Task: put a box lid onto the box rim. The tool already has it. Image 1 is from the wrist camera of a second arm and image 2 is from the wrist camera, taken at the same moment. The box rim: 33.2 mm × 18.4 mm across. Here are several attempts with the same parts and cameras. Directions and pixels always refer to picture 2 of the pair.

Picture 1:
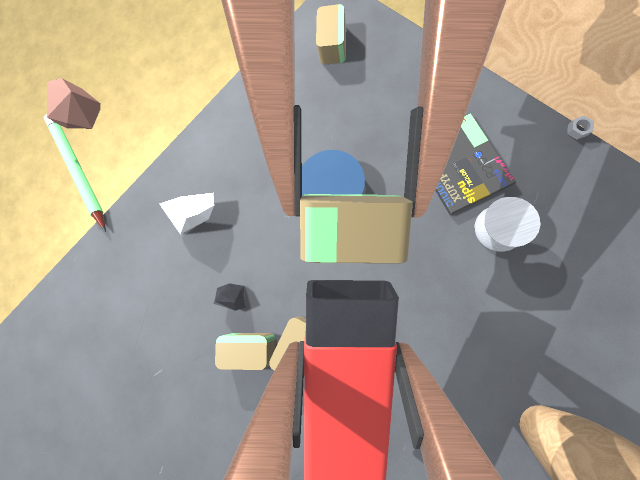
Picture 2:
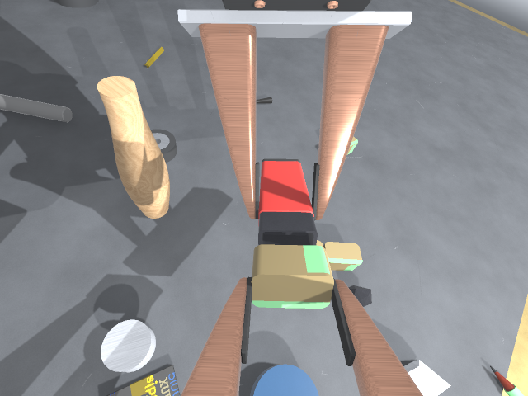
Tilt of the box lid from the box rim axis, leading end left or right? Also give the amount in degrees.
0.0°

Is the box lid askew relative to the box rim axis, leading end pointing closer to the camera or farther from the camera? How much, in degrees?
0.0°

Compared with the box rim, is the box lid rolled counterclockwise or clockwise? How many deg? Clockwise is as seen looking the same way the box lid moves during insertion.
0.0°

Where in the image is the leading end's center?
(288, 261)

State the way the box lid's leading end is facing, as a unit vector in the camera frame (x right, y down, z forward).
[0.02, -0.51, 0.86]

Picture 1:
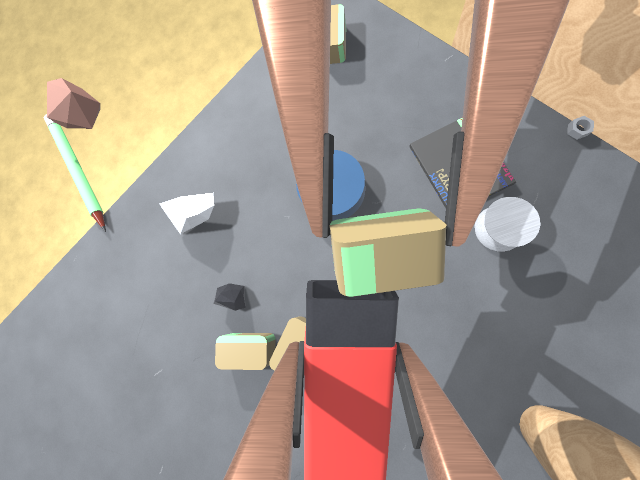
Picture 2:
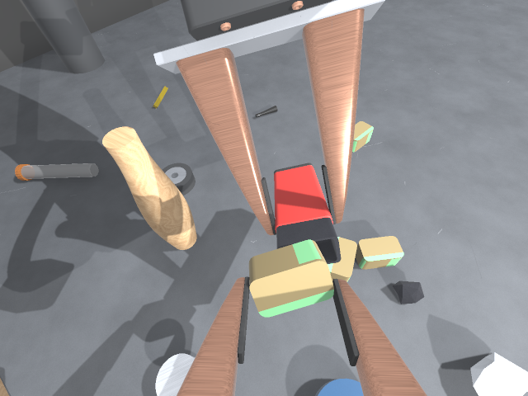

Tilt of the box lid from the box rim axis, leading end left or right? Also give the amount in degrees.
Left, 6.8°

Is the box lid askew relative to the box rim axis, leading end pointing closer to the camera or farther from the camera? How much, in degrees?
Farther, 9.3°

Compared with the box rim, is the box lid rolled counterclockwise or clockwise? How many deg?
Counterclockwise, 3.2°

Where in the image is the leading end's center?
(286, 265)

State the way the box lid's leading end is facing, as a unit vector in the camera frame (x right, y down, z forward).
[-0.07, -0.32, 0.94]

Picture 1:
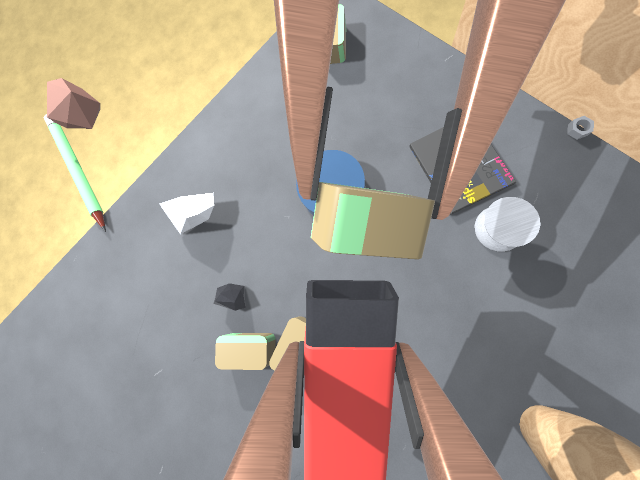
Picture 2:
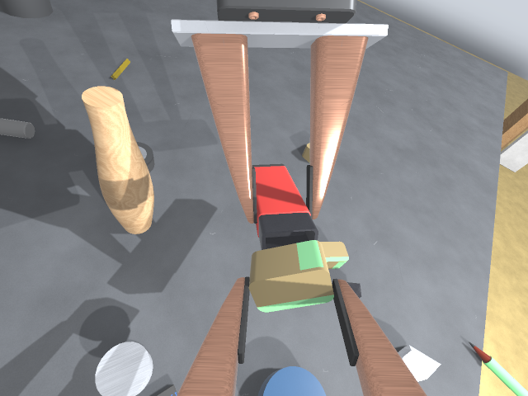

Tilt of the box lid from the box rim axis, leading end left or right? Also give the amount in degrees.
Right, 8.3°

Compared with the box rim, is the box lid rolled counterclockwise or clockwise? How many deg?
Counterclockwise, 15.8°

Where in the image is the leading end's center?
(288, 261)

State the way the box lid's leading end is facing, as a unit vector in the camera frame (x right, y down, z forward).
[0.02, -0.51, 0.86]

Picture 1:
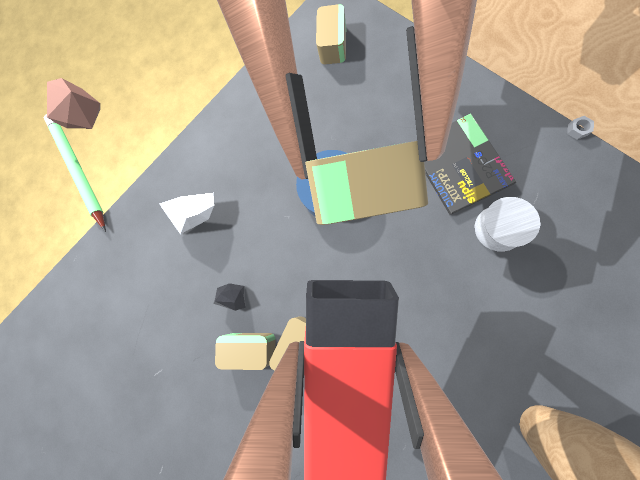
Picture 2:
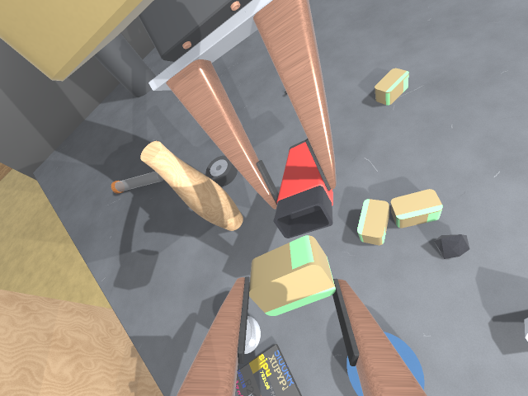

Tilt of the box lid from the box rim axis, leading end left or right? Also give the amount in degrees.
Left, 9.3°

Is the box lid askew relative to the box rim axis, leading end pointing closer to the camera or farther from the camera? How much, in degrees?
Farther, 5.9°

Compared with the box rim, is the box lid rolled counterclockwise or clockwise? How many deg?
Counterclockwise, 0.8°

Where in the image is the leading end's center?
(288, 261)

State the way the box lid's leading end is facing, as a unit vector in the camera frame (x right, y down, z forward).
[0.02, -0.51, 0.86]
